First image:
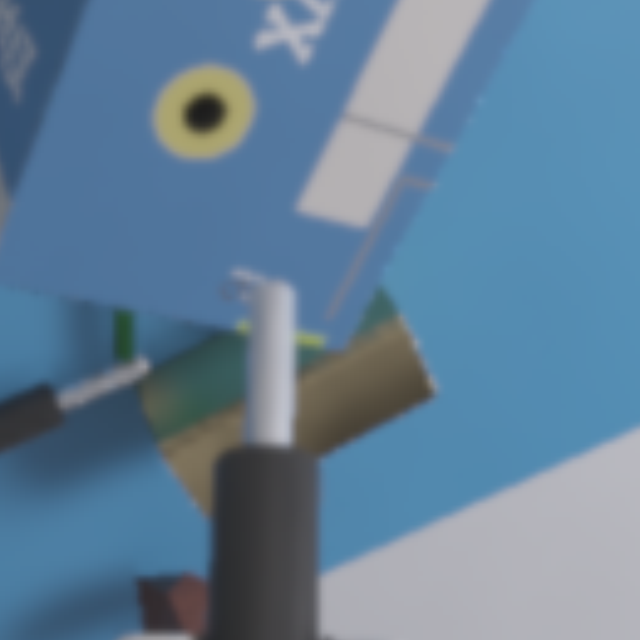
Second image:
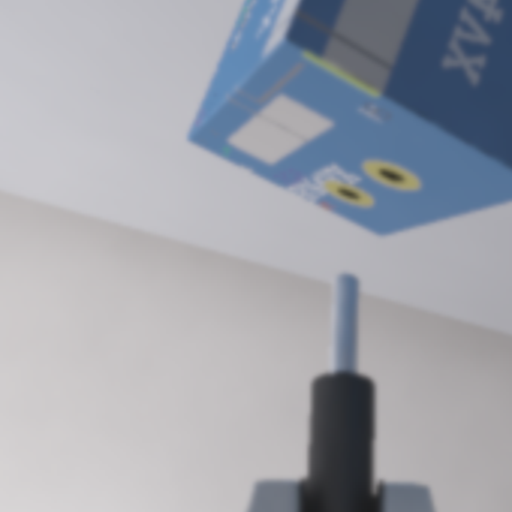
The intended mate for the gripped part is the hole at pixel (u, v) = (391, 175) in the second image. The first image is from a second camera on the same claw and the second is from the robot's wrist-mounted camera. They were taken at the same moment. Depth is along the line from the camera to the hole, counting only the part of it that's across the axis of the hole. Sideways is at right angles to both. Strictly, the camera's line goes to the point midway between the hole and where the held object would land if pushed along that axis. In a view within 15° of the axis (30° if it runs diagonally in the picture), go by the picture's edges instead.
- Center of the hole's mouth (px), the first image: (204, 113)
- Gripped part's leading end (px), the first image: (271, 288)
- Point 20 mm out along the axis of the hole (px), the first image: (266, 221)
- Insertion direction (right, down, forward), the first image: [-0.32, -0.61, 0.72]
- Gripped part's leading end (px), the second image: (346, 277)
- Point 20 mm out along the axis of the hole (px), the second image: (350, 287)
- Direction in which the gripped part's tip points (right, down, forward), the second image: [0.01, -0.86, 0.50]
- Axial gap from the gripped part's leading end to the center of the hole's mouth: 20.2 mm
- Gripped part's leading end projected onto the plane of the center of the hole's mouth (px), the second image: (390, 158)
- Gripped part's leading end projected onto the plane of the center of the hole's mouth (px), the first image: (210, 175)

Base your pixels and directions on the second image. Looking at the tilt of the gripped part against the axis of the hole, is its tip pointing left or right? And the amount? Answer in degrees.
16° left

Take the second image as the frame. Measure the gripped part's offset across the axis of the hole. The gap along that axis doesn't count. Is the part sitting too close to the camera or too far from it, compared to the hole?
Too close

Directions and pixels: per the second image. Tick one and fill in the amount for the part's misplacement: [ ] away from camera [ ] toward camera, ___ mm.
Toward camera, 7.1 mm

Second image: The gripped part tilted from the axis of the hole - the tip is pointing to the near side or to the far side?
Far side

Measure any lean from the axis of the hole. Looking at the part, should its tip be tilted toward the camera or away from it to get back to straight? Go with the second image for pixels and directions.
toward
